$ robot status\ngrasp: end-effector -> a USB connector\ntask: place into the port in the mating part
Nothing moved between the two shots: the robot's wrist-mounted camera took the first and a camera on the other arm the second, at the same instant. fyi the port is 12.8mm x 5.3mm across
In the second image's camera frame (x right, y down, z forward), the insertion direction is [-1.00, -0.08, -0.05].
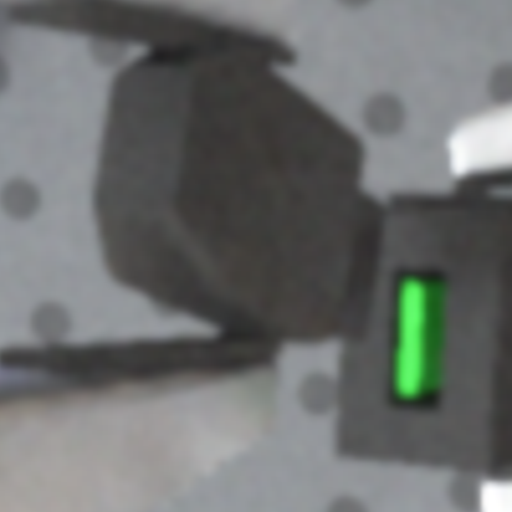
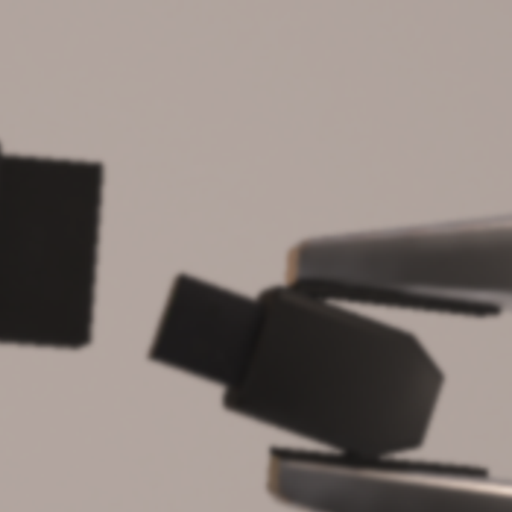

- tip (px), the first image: (354, 272)
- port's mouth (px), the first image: (416, 339)
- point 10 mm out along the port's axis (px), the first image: (373, 347)
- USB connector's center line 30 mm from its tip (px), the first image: (192, 172)
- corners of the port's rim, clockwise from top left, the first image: (392, 266), (447, 270), (441, 413), (386, 408)
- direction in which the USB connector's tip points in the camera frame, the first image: [0.30, 0.17, 0.94]
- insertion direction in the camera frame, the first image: [0.32, -0.10, 0.94]
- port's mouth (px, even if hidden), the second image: (91, 260)
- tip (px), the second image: (163, 315)
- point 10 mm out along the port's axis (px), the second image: (167, 267)
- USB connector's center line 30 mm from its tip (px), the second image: (372, 392)
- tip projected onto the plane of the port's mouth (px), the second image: (86, 309)
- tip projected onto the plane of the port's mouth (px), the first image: (399, 268)
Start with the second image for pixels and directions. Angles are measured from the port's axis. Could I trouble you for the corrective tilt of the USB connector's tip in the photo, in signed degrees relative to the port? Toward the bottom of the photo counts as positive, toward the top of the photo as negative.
+15.2°
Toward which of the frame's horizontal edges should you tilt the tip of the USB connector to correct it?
Toward the bottom edge
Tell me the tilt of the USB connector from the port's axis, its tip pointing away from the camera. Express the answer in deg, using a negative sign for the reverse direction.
1.2
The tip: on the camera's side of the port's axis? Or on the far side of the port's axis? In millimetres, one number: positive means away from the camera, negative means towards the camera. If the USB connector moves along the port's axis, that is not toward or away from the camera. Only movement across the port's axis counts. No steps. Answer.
1.3
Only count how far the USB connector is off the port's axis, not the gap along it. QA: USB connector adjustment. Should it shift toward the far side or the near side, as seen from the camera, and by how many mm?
Near side, 1.3 mm
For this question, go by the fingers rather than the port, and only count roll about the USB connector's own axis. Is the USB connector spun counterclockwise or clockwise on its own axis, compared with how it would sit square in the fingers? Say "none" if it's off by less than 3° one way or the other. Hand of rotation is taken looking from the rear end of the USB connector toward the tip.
none
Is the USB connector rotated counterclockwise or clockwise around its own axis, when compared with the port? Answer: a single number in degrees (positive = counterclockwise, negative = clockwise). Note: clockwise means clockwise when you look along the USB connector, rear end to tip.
0.0
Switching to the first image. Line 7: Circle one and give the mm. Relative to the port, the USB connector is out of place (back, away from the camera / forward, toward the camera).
Back, away from the camera, 0.8 mm
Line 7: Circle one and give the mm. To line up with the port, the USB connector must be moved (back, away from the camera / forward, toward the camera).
Forward, toward the camera, 0.8 mm
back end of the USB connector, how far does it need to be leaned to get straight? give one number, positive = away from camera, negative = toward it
+2.4°
